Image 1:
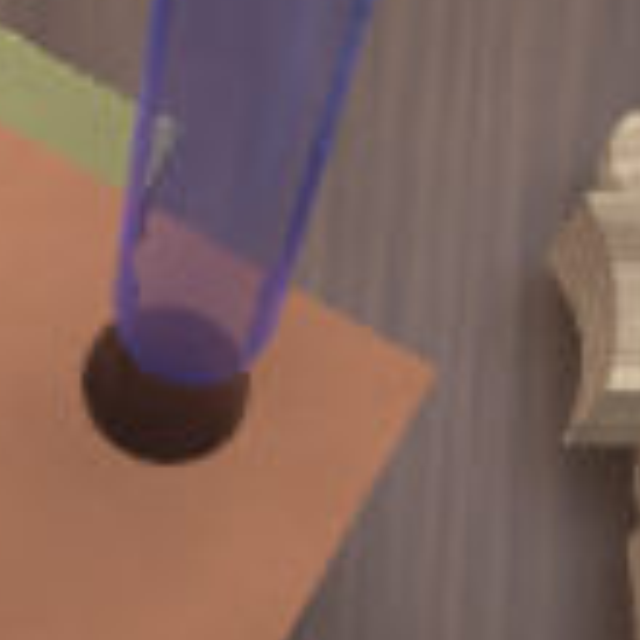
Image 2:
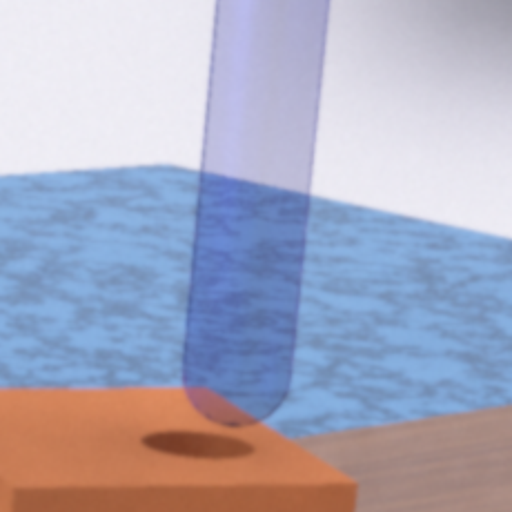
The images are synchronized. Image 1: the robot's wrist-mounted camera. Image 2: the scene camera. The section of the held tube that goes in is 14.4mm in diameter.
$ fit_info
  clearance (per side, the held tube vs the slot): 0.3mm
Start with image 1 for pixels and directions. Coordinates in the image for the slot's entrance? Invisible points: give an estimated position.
[166, 383]

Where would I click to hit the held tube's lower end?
[189, 328]

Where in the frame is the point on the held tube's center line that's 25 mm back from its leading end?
[213, 218]

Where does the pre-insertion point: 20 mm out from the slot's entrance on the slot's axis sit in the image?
[186, 307]

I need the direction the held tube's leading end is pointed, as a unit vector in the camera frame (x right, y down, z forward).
[-0.01, 0.39, 0.92]

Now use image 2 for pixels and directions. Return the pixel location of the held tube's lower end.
[231, 424]

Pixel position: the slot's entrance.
[197, 444]

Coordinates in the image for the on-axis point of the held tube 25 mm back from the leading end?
[249, 236]

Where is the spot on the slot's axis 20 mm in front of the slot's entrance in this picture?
[211, 295]

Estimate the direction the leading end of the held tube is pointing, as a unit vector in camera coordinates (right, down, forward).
[-0.06, 0.96, 0.26]

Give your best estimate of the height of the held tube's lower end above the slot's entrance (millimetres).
2.5

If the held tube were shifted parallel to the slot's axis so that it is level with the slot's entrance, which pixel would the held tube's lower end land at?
[229, 443]

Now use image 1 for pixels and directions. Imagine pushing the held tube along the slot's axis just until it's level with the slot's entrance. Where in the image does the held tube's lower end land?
[187, 338]

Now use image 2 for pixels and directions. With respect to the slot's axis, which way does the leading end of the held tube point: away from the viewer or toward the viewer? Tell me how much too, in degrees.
1° toward

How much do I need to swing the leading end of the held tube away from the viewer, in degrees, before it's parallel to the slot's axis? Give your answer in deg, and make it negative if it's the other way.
1

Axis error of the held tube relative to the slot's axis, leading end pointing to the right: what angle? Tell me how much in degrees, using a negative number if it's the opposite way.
0

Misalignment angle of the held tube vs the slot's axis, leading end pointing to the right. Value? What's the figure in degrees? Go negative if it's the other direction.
0

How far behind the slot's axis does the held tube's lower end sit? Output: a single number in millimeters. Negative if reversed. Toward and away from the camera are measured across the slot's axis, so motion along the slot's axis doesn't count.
2.3

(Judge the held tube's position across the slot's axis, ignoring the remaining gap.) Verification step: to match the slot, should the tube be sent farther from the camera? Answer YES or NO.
NO
